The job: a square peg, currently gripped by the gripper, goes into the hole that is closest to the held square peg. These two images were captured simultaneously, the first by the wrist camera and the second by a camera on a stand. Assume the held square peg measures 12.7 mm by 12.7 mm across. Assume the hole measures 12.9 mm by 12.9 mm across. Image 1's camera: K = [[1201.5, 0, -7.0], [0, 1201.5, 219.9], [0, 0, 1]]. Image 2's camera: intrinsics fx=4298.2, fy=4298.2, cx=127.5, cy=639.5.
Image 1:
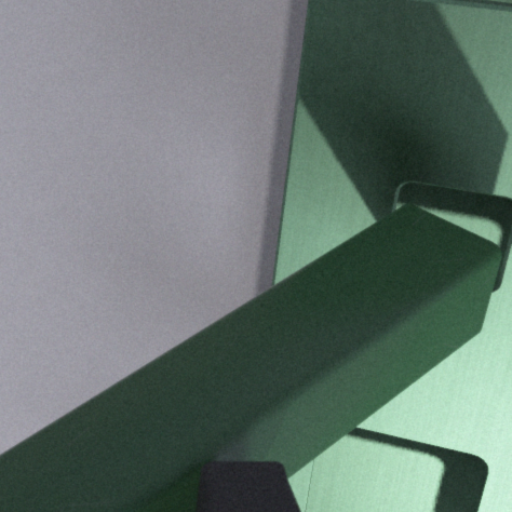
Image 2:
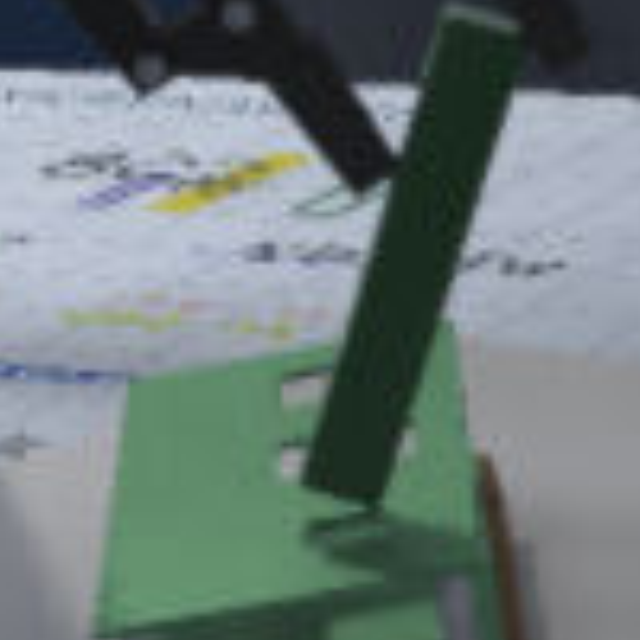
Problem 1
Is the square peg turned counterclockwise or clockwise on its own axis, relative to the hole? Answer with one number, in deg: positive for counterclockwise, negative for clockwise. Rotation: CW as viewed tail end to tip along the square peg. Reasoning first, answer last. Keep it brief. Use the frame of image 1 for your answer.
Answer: Across its tip, its midline runs from x=402, y=245 to x=488, y=288
Matched to the hole, that would run from x=402, y=246 to x=489, y=287
So it's rolled about 1° clockwise
Final answer: -1

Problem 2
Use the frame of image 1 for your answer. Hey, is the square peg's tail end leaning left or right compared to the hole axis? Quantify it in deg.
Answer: 28° left
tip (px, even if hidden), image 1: x=444, y=266
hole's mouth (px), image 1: x=448, y=238
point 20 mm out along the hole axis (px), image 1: x=434, y=336
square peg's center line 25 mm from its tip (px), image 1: x=309, y=359
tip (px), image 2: x=339, y=489
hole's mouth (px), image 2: x=347, y=527
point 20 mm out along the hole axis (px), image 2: x=322, y=401
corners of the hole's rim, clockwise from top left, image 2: x=305, y=523, x=388, y=507, x=390, y=532, x=305, y=548
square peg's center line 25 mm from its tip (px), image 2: x=388, y=334
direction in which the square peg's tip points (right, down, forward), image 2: [-0.28, 0.91, 0.32]
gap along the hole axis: 6.2 mm
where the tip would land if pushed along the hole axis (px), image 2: x=347, y=527
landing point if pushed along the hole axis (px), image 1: x=448, y=238

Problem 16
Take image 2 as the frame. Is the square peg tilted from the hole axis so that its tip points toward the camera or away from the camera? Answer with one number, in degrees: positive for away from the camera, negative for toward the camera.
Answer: 1
